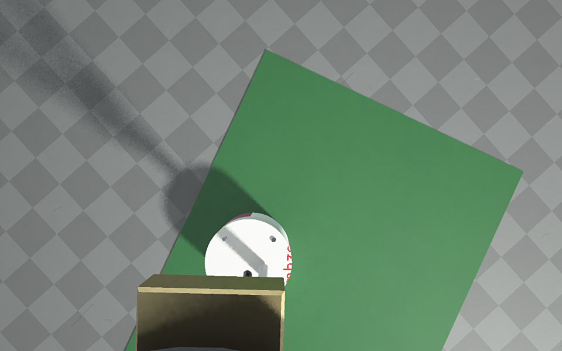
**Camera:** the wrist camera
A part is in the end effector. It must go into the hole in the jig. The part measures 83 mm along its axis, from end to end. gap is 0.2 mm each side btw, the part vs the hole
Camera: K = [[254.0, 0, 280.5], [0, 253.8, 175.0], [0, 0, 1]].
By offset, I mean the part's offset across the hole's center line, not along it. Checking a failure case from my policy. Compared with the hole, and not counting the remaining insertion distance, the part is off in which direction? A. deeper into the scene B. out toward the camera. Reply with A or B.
B
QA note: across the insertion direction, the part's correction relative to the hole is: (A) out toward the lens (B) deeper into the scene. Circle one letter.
B
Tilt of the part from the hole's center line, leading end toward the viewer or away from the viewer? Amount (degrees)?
0.0°
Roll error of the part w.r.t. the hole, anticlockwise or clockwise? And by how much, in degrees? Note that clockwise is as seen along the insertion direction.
clockwise, 0.4°
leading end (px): [264, 271]
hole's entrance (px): [246, 277]
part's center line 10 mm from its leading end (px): [263, 275]
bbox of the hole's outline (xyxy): [242, 270, 251, 285]
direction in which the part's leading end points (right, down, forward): [-0.02, 0.00, 1.00]
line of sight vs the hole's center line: 22.7°
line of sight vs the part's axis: 20.8°
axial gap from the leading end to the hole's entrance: 2.0 mm
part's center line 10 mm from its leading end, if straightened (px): [263, 275]
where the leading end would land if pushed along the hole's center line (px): [264, 270]
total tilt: 0.0°
